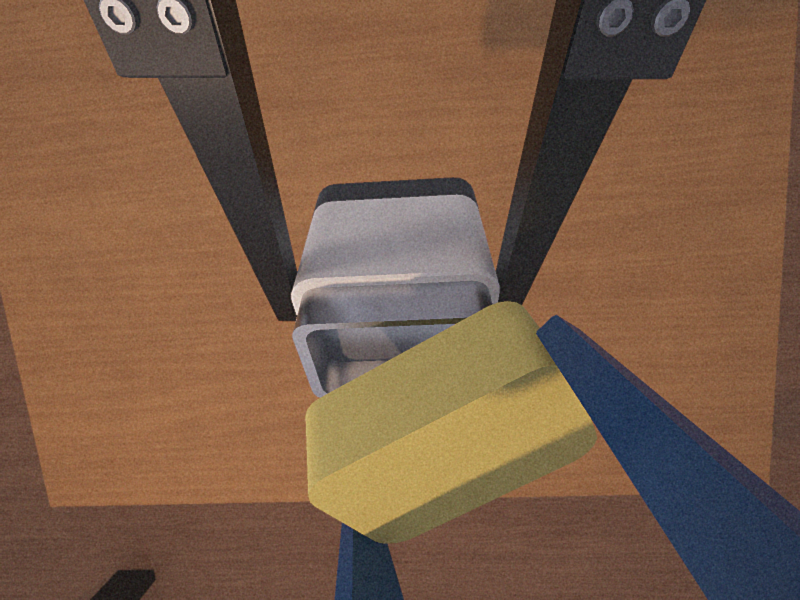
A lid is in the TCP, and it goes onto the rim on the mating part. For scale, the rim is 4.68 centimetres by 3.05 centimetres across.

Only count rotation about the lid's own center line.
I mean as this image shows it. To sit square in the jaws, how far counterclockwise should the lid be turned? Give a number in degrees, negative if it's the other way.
25
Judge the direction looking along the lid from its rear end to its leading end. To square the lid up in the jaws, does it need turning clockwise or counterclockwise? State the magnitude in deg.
counterclockwise, 25 deg
